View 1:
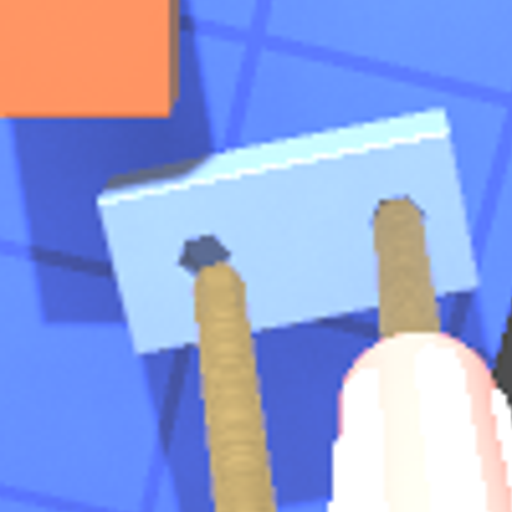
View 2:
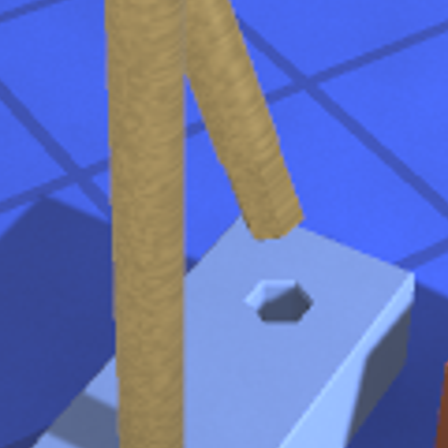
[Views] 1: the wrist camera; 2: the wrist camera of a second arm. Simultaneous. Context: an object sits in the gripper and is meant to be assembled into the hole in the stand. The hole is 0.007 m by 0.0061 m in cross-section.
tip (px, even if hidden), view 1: x=218, y=281
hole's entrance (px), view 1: x=204, y=260
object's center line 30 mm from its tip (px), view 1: x=235, y=429
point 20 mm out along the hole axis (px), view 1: x=194, y=303
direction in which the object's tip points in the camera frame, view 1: [-0.11, -0.66, 0.75]
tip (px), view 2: x=276, y=224
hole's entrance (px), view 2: x=279, y=301
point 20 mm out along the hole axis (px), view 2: x=285, y=167
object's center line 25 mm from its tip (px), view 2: x=204, y=28
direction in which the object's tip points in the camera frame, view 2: [0.30, 0.82, 0.49]
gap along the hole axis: 0.014 m
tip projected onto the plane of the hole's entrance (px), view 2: x=271, y=318
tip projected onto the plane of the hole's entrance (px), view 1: x=224, y=251
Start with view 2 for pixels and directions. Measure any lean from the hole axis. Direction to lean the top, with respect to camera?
Toward the camera.
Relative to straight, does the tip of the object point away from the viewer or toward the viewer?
toward
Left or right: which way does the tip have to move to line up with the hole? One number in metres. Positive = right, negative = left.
+0.001
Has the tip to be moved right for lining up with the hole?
yes
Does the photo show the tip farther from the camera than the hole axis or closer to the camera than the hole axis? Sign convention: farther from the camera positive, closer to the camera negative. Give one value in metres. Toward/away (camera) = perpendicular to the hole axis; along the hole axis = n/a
-0.003
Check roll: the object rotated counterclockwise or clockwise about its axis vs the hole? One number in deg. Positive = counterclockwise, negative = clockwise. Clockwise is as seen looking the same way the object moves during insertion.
-10
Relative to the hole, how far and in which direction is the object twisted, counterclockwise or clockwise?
It's twisted 10° clockwise.
